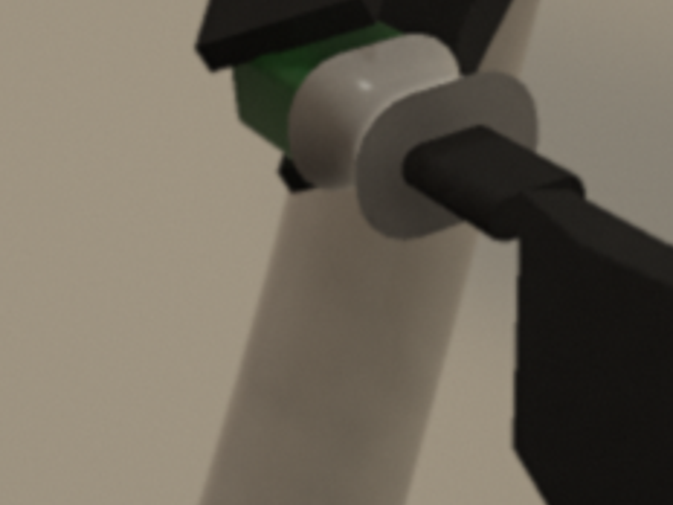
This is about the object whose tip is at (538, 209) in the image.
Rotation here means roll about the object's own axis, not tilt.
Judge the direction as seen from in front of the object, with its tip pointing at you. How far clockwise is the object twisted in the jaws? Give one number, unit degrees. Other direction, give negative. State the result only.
24

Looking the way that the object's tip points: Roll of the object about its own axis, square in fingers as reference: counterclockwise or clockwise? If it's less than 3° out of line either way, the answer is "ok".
Counterclockwise

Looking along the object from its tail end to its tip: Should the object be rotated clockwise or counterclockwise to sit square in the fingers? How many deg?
24° clockwise
